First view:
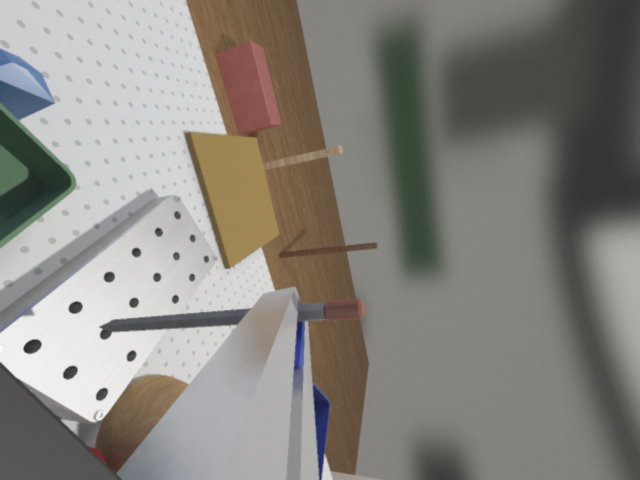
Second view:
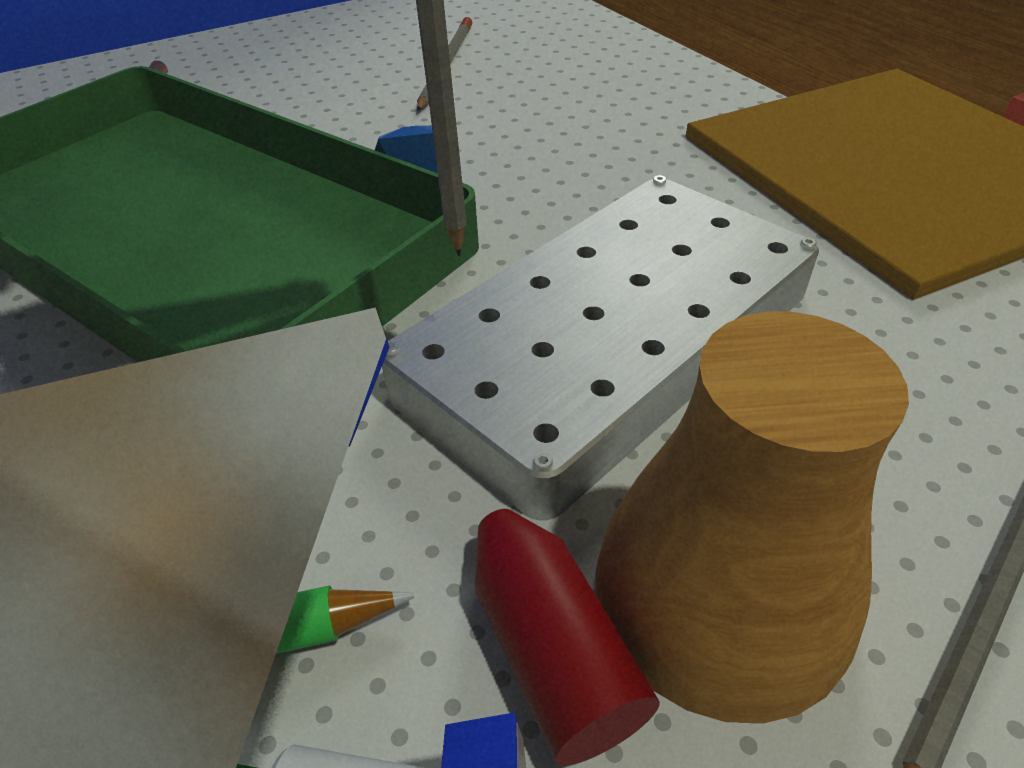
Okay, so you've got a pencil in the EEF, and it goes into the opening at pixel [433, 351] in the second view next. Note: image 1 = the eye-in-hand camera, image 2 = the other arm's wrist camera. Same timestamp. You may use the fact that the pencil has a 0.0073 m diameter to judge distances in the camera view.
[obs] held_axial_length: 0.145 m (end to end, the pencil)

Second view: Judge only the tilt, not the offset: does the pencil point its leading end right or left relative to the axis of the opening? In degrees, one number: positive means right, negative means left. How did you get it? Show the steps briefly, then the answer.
Leading end at (458, 255)
50 mm back along its center line: (440, 96)
If it were straight, that would be at (443, 99)
The difference has a component of 2.4 px left
At about 3.75 px/mm, that's 2.4 / 3.75 = 0.6 mm
Its back end leans asin(0.6 / 50) = 1° that way, so its leading end points right
=> 1

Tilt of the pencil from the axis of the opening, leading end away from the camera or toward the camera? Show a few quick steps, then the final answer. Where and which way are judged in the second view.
Leading end at (458, 255)
50 mm back along its center line: (440, 96)
If it were straight, that would be at (443, 99)
The difference has a component of 3.4 px away from the camera
At about 1.61 px/mm, that's 3.4 / 1.61 = 2.1 mm
Its back end leans asin(2.1 / 50) = 2° that way, so its leading end points toward the camera
=> toward

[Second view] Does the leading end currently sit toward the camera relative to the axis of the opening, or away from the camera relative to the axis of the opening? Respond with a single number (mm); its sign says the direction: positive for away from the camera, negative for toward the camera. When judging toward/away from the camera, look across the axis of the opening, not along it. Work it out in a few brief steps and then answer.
The second view: leading end at (458, 255), opening at (433, 351)
The first view: leading end at (99, 327), opening at (32, 346)
Let g be the gap along the axis, d the offset away from the second view's camera, and s the offset to the right in the second view
s ≈ 12.1 mm
In the second view it looks 28.9 mm out along the axis: 0.74 g + 0.67 d - 0.02 s = 28.9
In the first view it looks -10.5 mm across the axis (down is positive): -0.93 d - 0.37 s = -10.5
Solving: g = 33.5 mm, d = 6.5 mm
=> 6.5

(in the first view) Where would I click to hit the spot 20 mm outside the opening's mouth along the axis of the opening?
(56, 347)

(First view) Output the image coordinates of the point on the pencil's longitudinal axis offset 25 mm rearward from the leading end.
(132, 324)

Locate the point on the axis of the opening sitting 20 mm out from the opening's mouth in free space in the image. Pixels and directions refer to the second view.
(426, 306)

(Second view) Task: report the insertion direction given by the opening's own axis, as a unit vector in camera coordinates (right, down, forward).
[0.03, 0.70, 0.71]

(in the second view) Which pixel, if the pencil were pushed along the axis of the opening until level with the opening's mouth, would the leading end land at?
(466, 335)

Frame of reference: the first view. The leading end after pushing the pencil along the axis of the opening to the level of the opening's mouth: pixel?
(59, 327)
